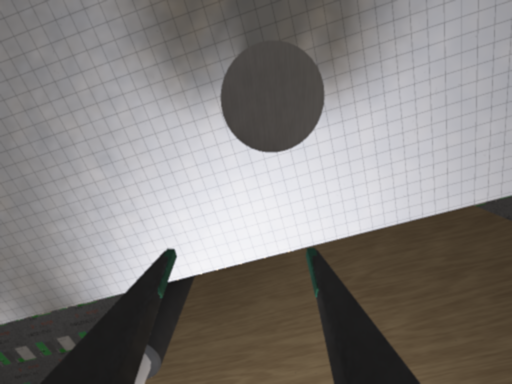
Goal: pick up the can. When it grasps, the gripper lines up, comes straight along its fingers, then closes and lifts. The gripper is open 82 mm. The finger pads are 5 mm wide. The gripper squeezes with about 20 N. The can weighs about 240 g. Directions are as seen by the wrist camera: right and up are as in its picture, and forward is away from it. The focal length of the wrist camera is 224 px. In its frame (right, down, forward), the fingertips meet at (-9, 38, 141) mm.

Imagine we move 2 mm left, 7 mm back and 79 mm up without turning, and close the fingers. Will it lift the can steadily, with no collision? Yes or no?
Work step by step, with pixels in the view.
Open fingertips: (168, 124) and (305, 123)
Their height above the table: 117 mm
Way in: a finger hits the can at (312, 129).
Answer: No

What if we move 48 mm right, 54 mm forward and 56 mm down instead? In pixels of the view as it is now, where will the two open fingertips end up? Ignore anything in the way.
(253, 299) and (346, 299)

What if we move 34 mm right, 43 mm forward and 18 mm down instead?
(236, 260) and (335, 259)

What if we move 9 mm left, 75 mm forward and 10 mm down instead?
(194, 241) and (279, 240)
